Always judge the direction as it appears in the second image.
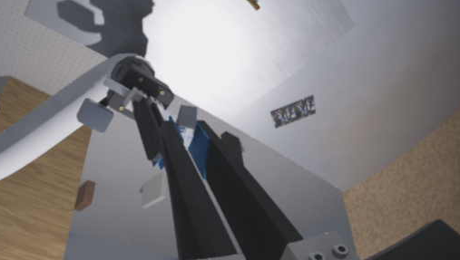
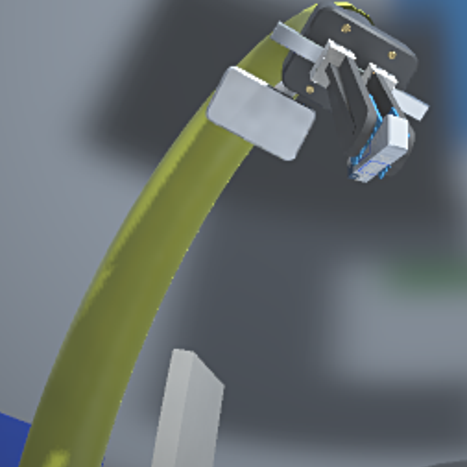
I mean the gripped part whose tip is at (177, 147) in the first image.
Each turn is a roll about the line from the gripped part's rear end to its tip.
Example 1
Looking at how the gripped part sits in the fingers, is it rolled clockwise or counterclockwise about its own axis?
Counterclockwise
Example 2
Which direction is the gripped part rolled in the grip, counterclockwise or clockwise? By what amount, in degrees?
13 deg counterclockwise
